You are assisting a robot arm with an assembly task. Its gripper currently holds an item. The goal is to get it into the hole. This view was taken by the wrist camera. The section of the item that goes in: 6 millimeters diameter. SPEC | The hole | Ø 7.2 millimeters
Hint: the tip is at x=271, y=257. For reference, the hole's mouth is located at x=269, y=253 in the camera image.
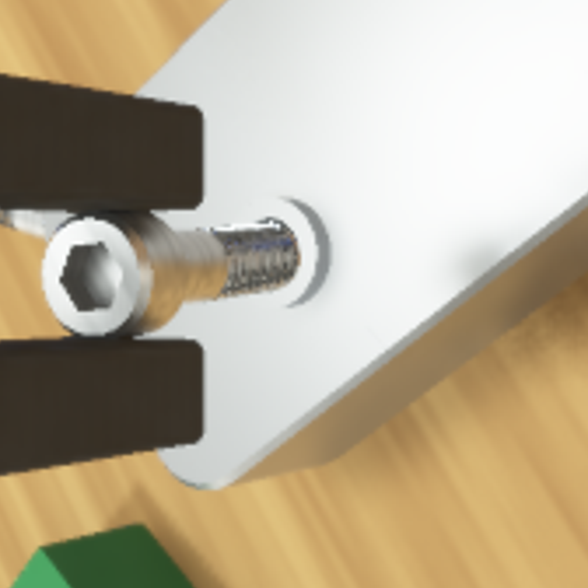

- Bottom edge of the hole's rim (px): x=270, y=289
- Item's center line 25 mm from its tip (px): x=115, y=274
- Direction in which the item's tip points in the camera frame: [0.48, -0.06, 0.87]
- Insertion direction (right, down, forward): [0.61, -0.02, 0.80]
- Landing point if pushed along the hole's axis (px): x=378, y=254
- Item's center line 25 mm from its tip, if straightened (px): x=75, y=261
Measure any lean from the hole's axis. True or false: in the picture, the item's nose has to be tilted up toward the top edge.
False
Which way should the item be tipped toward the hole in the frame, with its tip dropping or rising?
dropping
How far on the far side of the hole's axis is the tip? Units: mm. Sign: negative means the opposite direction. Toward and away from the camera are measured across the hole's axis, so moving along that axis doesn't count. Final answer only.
-12.7
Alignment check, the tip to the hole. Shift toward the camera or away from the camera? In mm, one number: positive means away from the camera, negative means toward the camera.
12.7
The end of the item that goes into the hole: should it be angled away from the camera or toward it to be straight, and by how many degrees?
Toward the camera, 8.2°
